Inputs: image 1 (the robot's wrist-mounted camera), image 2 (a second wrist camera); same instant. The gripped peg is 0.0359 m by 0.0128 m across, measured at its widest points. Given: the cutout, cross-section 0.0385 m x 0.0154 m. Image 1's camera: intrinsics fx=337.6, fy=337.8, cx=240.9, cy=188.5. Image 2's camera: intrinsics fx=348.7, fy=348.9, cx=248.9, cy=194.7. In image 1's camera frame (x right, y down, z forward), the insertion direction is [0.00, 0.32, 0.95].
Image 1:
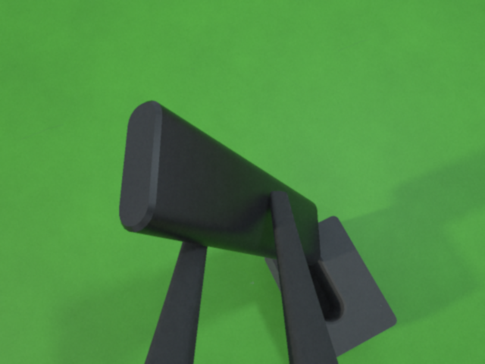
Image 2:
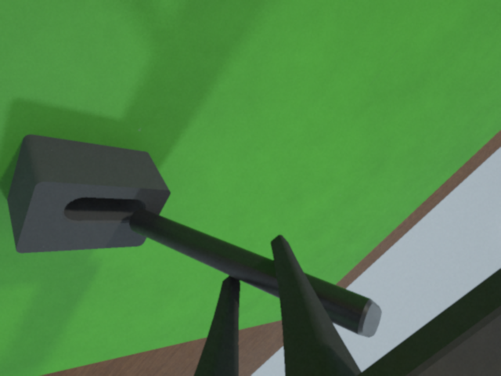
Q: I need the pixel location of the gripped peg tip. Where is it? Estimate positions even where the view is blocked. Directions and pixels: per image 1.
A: [308, 232]
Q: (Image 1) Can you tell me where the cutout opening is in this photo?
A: [318, 285]
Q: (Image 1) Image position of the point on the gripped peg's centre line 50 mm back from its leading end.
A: [266, 215]
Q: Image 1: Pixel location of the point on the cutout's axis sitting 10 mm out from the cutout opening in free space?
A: [323, 284]
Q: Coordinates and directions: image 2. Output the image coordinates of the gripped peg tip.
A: [152, 226]
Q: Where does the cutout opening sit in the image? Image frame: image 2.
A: [107, 211]
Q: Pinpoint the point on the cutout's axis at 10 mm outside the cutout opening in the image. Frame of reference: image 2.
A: [112, 225]
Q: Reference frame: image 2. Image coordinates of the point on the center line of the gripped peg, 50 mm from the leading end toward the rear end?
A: [222, 256]
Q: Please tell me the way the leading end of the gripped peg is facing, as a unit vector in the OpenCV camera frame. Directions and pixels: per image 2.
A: [-0.81, -0.24, 0.54]
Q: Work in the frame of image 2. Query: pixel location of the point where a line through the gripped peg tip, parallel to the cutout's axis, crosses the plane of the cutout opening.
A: [150, 222]
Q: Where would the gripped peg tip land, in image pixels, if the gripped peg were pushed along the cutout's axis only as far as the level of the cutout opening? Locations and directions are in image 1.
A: [307, 233]
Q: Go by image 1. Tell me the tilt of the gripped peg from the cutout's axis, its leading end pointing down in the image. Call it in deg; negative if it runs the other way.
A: -1
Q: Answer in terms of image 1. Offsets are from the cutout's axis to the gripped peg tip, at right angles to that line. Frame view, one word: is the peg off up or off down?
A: up
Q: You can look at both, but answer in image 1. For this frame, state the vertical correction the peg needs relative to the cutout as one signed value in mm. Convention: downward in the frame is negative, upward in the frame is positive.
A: -28 mm
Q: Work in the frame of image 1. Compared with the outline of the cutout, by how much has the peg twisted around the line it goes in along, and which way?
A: Clockwise, 26°.
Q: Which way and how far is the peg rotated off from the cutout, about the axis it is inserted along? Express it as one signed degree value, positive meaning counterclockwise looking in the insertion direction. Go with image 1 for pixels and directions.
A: -26°
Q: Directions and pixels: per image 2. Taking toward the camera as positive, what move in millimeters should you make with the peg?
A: 22 mm
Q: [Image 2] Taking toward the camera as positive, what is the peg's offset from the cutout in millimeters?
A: -22 mm
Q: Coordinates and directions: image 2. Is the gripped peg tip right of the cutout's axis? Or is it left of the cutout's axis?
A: Right
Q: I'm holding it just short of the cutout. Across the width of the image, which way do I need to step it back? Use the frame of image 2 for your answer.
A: To the left.
